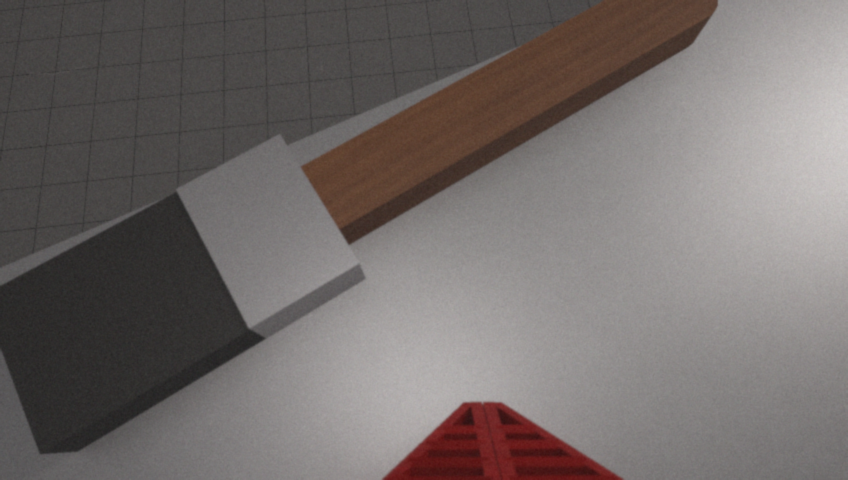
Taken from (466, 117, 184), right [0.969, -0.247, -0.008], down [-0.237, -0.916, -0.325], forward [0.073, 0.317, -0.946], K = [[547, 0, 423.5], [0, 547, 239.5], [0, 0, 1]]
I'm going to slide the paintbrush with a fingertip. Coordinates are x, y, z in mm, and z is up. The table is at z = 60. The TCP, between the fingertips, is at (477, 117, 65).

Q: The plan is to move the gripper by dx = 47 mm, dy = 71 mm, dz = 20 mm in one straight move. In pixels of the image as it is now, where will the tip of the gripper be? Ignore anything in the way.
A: (604, 27)

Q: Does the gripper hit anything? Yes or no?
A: No
